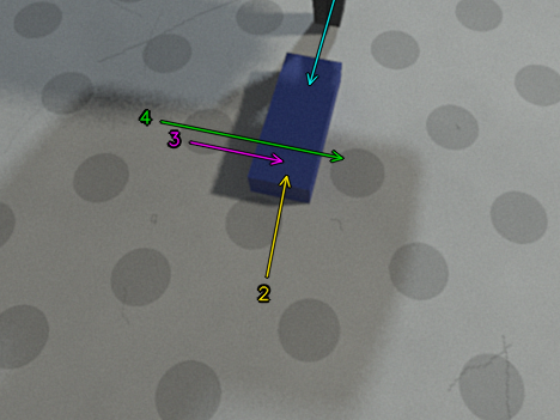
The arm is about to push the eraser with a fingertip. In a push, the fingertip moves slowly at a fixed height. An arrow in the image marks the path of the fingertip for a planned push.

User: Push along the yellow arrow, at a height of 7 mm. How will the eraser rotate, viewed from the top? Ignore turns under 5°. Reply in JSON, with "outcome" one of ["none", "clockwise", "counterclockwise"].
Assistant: {"outcome": "none"}
